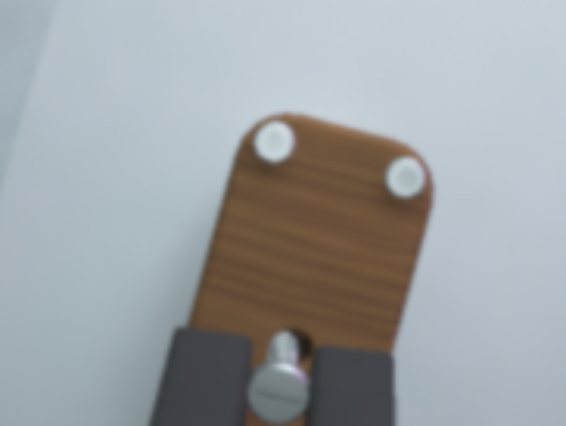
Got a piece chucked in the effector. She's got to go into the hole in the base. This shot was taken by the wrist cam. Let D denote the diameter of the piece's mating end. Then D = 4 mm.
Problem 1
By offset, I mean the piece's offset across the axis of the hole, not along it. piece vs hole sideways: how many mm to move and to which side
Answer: 1 mm, right
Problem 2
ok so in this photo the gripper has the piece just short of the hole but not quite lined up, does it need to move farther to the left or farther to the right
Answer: farther to the right
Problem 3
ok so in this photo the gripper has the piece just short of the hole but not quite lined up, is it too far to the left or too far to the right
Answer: too far to the left
